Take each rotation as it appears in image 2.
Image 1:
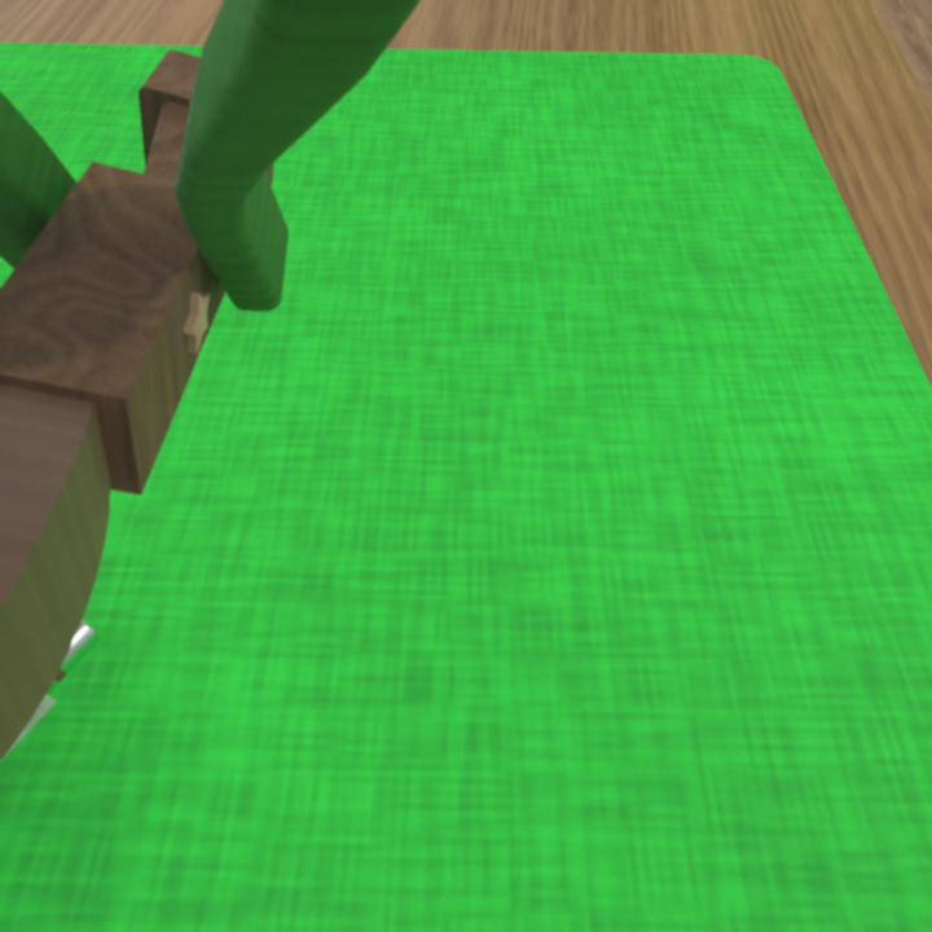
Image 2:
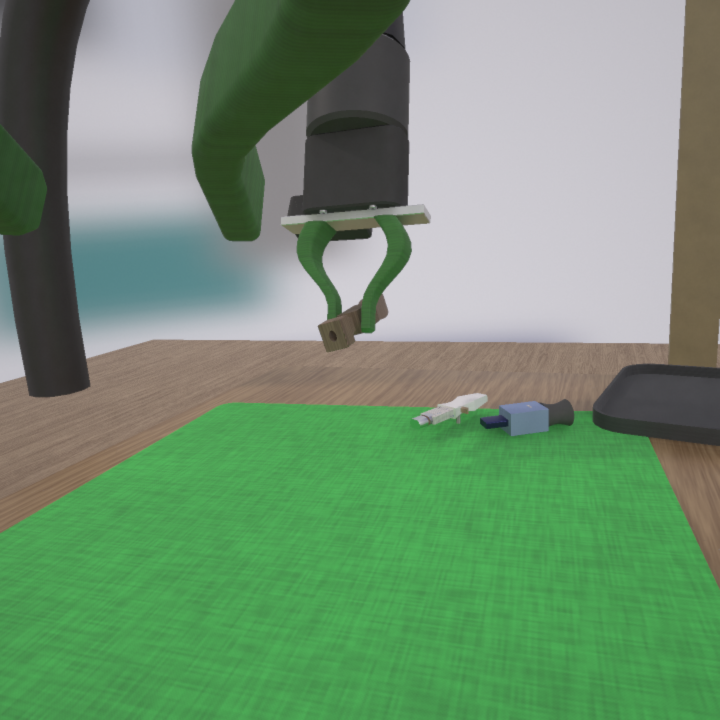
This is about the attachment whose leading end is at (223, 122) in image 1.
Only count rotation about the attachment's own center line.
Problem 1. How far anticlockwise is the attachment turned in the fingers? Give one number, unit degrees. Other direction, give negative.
13
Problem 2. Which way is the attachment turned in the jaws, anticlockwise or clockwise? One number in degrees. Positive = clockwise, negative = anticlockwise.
-13
